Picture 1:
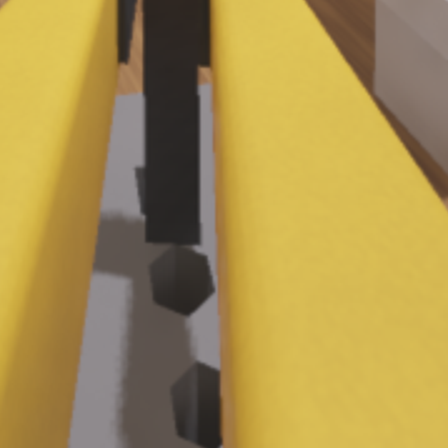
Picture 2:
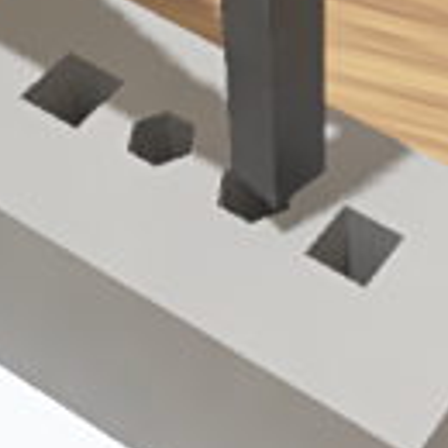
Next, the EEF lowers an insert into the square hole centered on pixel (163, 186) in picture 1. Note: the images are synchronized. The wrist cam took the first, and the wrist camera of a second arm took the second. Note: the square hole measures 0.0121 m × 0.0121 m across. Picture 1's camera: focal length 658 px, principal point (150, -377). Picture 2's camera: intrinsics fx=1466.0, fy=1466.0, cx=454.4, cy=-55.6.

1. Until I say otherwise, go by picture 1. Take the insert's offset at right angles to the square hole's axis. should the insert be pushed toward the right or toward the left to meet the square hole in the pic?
toward the left
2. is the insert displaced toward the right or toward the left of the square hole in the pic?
toward the right
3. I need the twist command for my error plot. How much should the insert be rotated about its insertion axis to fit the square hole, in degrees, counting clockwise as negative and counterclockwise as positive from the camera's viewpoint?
13°
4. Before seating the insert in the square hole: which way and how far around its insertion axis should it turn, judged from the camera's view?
counterclockwise 13°
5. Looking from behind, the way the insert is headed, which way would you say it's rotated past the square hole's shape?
Clockwise.
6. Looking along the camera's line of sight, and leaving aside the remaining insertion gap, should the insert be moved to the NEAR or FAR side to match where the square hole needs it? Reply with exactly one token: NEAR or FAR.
FAR
